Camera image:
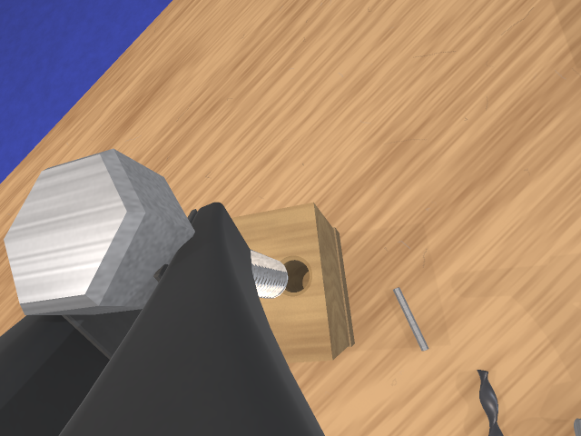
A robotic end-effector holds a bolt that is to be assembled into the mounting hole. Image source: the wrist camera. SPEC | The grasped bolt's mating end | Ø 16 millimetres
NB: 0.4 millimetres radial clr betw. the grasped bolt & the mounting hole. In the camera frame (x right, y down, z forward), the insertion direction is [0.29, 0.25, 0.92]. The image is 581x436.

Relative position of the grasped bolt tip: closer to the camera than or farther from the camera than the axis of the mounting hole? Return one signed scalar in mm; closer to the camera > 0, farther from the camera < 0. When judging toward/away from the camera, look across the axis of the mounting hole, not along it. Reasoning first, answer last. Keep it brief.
Tip at (270, 278), mounting hole at (292, 275)
Gap along the axis ≈ 39.0 mm
Pushed straight in, it lands at (297, 284)
Its miss has a component of 6.3 px closer to the camera
Scale that way ≈ 1.86 px/mm
Offset = 6.3 / 1.86 = 3.4 mm
Final answer: 3.4
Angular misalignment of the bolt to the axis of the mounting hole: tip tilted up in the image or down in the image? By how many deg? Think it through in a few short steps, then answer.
Tip at (270, 278)
50 mm back along its center line: (198, 260)
If it were straight, that would be at (201, 262)
The difference has a component of 1.4 px up in the image
At about 3.98 px/mm, that's 1.4 / 3.98 = 0.4 mm
Its back end leans asin(0.4 / 50) = 0° that way
Final answer: 0 degrees
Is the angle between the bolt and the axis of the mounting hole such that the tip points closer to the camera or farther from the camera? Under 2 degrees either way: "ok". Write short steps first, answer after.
If it were straight, the bolt would be seen about 21° from end-on
It's seen about 22° from end-on
Its back end leans 22 - 21 = 1° farther from the camera, so its tip points closer to the camera
Final answer: ok
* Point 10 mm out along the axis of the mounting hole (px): (286, 273)
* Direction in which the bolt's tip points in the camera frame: [0.31, 0.26, 0.91]
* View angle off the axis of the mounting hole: 17 degrees
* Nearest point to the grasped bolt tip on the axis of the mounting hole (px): (265, 267)
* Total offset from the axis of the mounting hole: 5.1 mm
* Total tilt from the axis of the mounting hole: 1 degree
